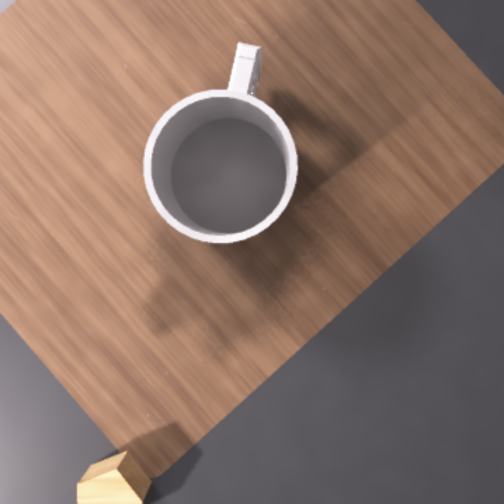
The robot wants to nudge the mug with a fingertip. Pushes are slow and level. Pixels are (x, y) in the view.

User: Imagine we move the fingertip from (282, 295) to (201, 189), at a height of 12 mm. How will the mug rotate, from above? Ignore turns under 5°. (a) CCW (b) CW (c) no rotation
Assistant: b

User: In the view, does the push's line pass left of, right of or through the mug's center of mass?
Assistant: Left of it

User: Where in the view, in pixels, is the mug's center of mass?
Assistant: (228, 161)
